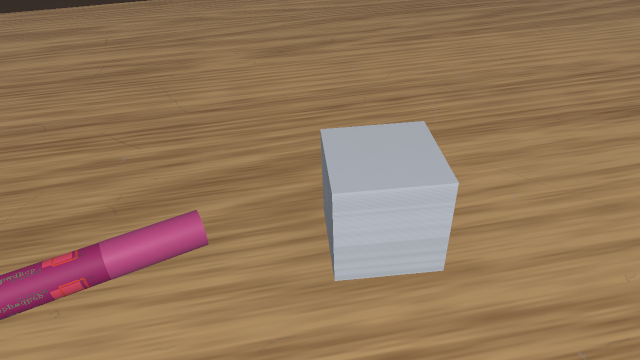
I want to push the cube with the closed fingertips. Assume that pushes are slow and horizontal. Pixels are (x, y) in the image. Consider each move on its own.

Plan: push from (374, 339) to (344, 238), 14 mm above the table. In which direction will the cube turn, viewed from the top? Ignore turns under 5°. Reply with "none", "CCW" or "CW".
CW

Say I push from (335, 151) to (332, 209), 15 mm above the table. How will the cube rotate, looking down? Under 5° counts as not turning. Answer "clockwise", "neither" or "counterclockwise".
counterclockwise

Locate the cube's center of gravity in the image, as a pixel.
(380, 198)

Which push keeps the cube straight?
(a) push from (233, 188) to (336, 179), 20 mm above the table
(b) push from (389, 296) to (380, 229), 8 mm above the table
(b)

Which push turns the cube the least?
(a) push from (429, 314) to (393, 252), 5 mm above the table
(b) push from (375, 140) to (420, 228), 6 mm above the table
(a)

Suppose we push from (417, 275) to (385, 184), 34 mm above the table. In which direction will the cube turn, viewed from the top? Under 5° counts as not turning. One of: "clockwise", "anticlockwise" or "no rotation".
no rotation
